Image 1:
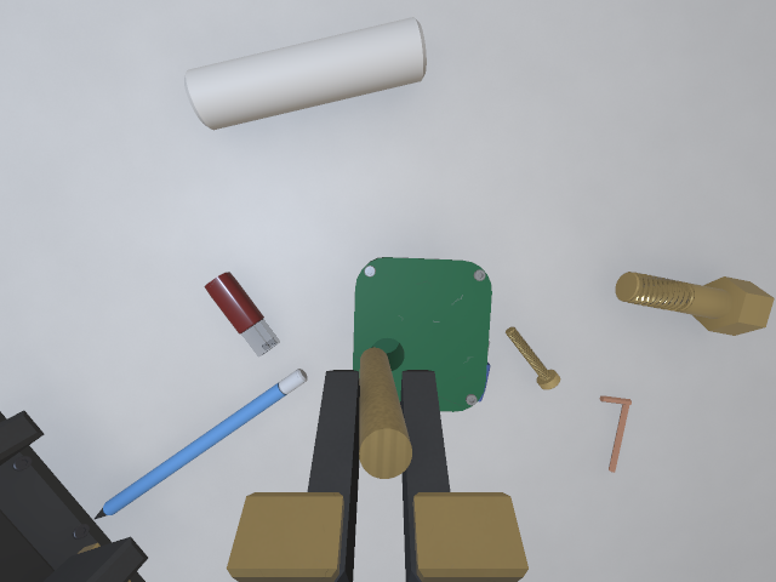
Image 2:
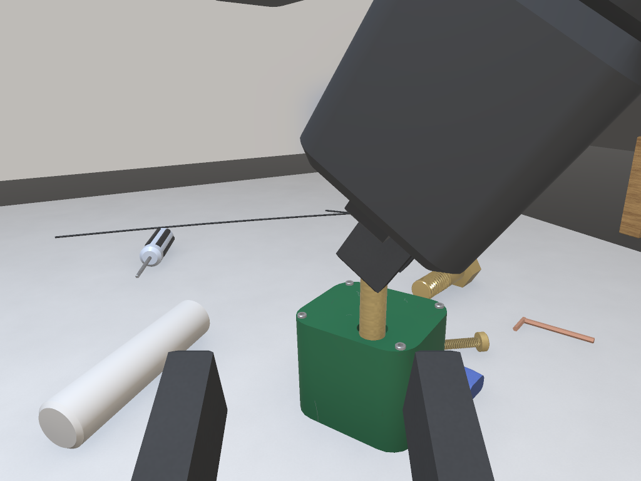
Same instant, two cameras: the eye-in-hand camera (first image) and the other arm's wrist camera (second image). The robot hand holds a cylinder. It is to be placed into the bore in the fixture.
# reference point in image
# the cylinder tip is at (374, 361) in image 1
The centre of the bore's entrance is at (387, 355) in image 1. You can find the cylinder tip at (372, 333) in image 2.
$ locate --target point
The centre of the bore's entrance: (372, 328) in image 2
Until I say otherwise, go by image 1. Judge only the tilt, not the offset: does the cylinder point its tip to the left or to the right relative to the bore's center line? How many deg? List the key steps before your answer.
Tip at (374, 361)
50 mm back along its center line: (382, 423)
If it were straight, that would be at (373, 423)
The difference has a component of 8.6 px to the right
At about 4.06 px/mm, that's 8.6 / 4.06 = 2.1 mm
Its back end leans asin(2.1 / 50) = 2° that way, so its tip points to the left
Final answer: 2 degrees left
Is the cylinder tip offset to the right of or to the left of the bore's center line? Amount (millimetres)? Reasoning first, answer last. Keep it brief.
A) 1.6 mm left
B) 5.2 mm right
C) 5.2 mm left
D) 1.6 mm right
Tip at (374, 361), bore at (387, 355)
Gap along the axis ≈ 0.4 mm
Pushed straight in, it lands at (374, 361)
Its miss has a component of 13.3 px to the left
Scale that way ≈ 2.55 px/mm
Offset = 13.3 / 2.55 = 5.2 mm
Final answer: C
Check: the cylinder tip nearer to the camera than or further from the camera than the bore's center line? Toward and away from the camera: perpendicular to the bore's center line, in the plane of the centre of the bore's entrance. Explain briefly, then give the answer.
Image 1: tip at (374, 361), bore at (387, 355)
Image 2: tip at (372, 333), bore at (372, 328)
Let g be the gap along the axis, d the offset away from image 1's camera, and s the offset to the right in image 1
s ≈ -5.2 mm
In image 1 it looks 1.8 mm out along the axis: 0.28 g + 0.96 d + 0.06 s = 1.8
In image 2 it looks -2.5 mm out along the axis: 0.87 g - 0.2 d + 0.45 s = -2.5
Solving: g = 0.3 mm, d = 2.1 mm
Final answer: Further
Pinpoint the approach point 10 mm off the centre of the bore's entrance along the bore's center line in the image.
(388, 362)
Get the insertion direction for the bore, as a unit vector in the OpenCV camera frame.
[-0.03, -0.10, 0.99]
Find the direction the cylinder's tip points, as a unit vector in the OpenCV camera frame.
[-0.07, -0.10, 0.99]
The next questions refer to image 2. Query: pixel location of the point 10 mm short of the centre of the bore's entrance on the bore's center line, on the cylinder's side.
(372, 307)
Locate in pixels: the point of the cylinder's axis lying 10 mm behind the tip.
(372, 312)
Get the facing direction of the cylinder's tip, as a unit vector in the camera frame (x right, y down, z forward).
[0.00, 0.96, 0.29]
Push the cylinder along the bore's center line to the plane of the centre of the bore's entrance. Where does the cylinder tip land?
(372, 334)
